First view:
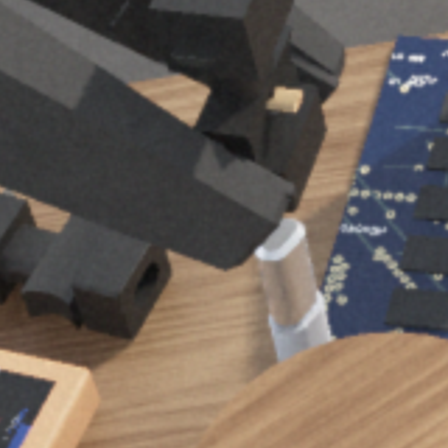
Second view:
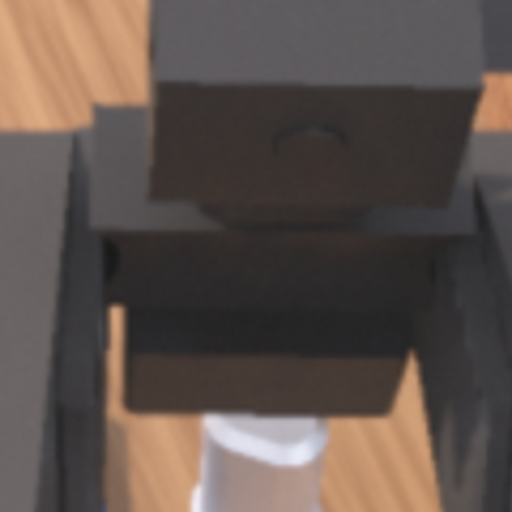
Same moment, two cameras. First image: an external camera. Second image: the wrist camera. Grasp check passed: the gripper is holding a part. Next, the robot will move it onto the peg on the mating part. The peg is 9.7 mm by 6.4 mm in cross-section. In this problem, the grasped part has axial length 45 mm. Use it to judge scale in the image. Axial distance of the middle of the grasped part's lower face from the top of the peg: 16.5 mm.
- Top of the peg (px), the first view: (278, 235)
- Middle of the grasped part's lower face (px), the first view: (268, 164)
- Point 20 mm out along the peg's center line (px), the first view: (260, 156)
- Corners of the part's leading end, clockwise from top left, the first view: (242, 116), (329, 127), (295, 215), (205, 203)
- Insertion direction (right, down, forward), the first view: [0.06, 0.73, 0.69]
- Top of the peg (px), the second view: (266, 413)
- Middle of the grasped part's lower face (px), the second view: (256, 315)
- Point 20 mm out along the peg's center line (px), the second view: (278, 299)
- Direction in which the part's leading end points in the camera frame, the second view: [-0.04, 0.42, 0.91]
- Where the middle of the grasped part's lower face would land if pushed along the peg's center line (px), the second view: (248, 409)
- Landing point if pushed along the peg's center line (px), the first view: (283, 229)

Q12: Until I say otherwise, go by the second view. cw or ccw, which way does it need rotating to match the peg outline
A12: cw

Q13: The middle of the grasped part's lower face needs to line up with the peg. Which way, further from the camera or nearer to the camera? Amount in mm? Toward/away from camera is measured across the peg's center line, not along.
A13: 0.2 mm nearer

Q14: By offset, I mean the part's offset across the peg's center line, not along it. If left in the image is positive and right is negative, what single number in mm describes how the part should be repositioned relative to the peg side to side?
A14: -1.4 mm

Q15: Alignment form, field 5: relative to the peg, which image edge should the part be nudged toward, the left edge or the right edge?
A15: Right edge

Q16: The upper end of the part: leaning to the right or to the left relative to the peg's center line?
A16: Right

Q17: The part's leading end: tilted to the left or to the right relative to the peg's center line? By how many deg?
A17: 2.3 degrees left

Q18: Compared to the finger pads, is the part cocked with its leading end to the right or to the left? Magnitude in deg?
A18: 2.2 degrees left
